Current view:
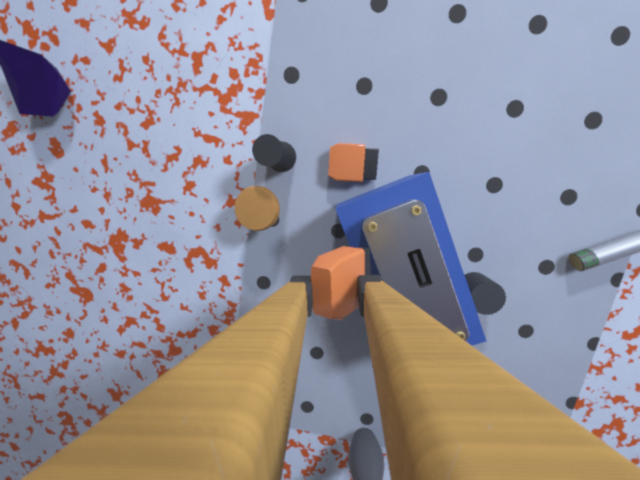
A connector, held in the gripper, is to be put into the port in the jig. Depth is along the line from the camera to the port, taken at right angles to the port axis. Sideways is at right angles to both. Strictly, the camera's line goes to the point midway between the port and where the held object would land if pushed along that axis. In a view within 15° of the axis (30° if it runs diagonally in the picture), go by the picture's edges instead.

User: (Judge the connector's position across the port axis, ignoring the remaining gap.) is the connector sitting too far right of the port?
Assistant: no

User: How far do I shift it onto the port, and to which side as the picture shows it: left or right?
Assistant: 24.7 mm to the right

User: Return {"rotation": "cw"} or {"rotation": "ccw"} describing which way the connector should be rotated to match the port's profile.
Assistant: {"rotation": "ccw"}

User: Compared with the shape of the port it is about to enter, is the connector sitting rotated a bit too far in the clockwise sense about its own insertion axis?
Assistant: Yes

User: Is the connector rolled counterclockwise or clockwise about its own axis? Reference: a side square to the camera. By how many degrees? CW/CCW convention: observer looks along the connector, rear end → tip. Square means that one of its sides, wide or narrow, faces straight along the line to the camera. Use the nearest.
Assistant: Clockwise, 34°

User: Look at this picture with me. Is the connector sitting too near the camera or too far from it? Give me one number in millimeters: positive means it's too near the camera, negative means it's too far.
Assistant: +22.1 mm

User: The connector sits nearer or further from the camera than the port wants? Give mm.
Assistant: Nearer, 22.1 mm.

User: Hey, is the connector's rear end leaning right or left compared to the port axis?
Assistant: Left

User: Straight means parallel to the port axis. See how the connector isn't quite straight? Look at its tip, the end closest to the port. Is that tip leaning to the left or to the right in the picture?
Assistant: Right

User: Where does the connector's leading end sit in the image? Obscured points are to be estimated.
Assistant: (363, 268)

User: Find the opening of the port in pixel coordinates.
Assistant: (419, 268)

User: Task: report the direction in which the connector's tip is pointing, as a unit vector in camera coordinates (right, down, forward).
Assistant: [0.60, -0.20, 0.77]

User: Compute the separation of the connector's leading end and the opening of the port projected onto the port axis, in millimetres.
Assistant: 23.0 mm

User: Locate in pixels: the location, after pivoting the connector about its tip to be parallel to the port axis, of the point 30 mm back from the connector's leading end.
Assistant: (369, 289)

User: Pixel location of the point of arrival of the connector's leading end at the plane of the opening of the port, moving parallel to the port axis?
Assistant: (361, 257)

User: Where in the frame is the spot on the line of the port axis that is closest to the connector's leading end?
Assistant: (431, 281)
